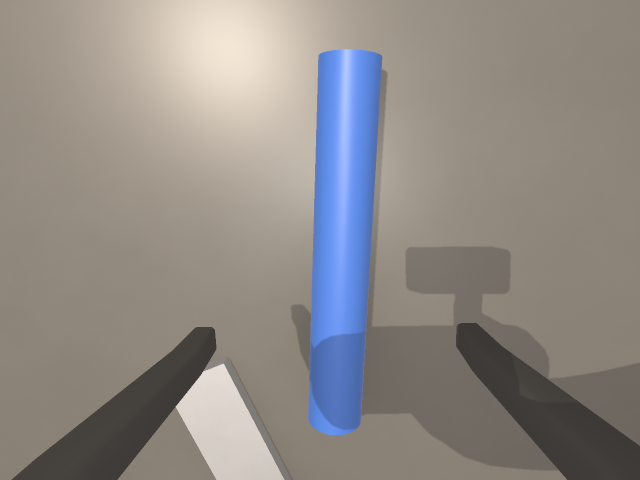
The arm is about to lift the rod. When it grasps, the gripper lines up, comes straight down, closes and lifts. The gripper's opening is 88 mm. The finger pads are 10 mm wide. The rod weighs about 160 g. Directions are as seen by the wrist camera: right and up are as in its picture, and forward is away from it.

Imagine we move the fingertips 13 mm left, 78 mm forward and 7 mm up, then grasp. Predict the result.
It slips out as the fingers close.

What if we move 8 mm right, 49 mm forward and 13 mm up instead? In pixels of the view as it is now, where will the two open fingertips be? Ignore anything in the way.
[257, 289] and [440, 286]

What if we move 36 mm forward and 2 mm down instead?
[235, 326] and [430, 323]

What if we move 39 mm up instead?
[215, 232] and [456, 227]

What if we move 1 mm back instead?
[214, 340] and [457, 336]

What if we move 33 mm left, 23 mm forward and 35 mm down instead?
[150, 408] and [358, 406]

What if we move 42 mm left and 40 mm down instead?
[102, 447] and [340, 445]

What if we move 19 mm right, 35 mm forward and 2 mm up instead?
[277, 316] and [473, 312]

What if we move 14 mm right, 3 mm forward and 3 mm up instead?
[255, 329] and [492, 326]
